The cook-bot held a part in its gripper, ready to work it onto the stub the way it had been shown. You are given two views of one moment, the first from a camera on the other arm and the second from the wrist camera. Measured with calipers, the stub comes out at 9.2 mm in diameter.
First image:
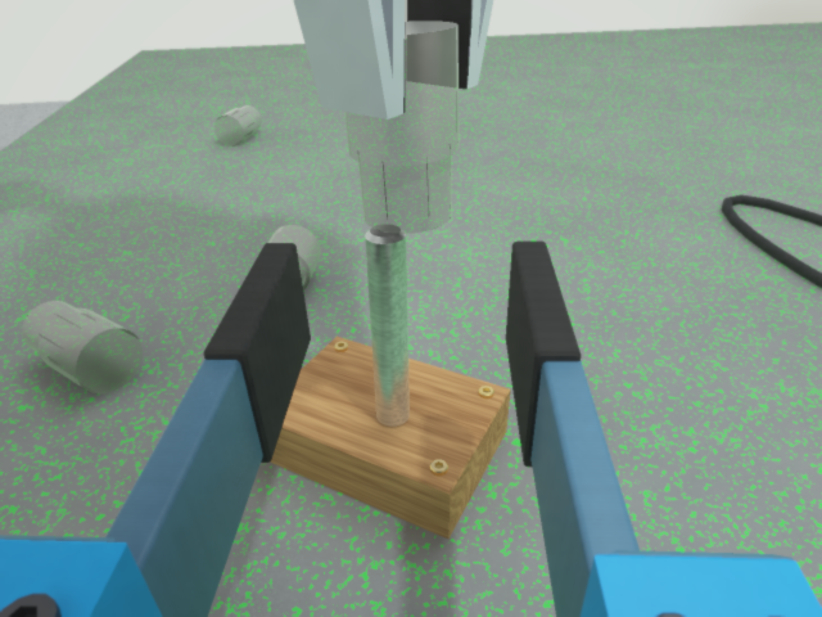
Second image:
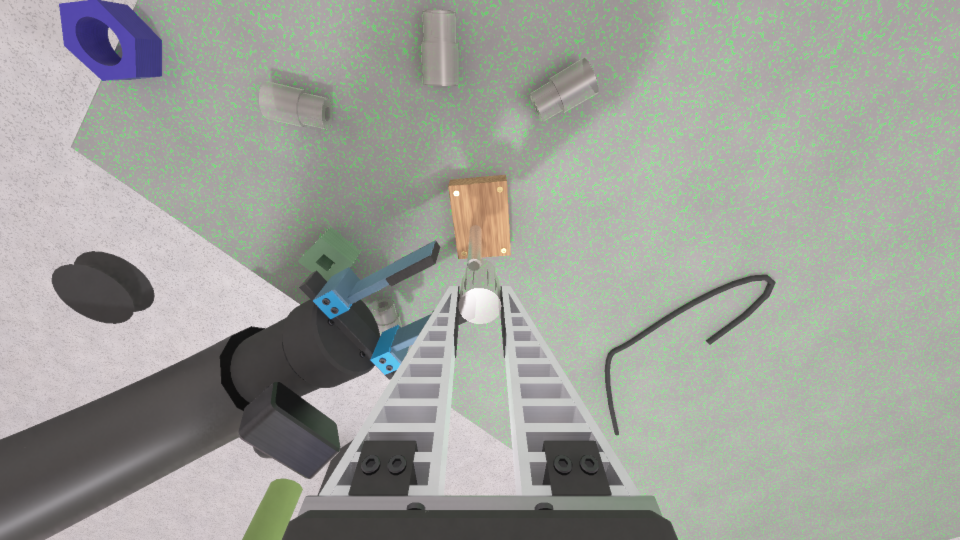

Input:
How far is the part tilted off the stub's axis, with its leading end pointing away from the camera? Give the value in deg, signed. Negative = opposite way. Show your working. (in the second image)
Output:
Leading end at (480, 272)
30 mm back along its center line: (480, 298)
If it were straight, that would be at (480, 300)
The difference has a component of 1.8 px nearer to the camera
At about 1.47 px/mm, that's 1.8 / 1.47 = 1.2 mm
Its back end leans asin(1.2 / 30) = 2° that way, so its leading end points further from the camera
Final answer: 2
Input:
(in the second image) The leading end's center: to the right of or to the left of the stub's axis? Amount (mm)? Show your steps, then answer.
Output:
Leading end at (480, 272), stub at (474, 265)
Gap along the axis ≈ 2.6 mm
Pushed straight on, it lands at (480, 270)
Its miss has a component of 6.7 px to the right
Scale that way ≈ 1.57 px/mm
Offset = 6.7 / 1.57 = 4.3 mm
Final answer: Right, 4.3 mm
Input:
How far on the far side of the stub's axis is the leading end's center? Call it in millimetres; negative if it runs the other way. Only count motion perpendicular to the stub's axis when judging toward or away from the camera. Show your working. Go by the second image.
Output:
The second image: leading end at (480, 272), stub at (474, 265)
The first image: leading end at (408, 216), stub at (385, 230)
Let g be the gap along the axis, d the offset away from the second image's camera, and s the offset to the right in the second image
s ≈ 4.2 mm
In the second image it looks 4.1 mm out along the axis: 0.5 g + 0.87 d - 0.02 s = 4.1
In the first image it looks 3.0 mm out along the axis: 0.91 g - 0.25 d + 0.33 s = 3.0
Solving: g = 2.7 mm, d = 3.3 mm
Final answer: 3.3
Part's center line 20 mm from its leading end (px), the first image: (402, 124)
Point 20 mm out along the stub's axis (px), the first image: (381, 140)
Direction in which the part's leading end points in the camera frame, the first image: [0.05, 0.85, 0.52]
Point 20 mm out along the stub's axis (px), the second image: (473, 282)
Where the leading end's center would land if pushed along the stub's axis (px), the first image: (408, 227)
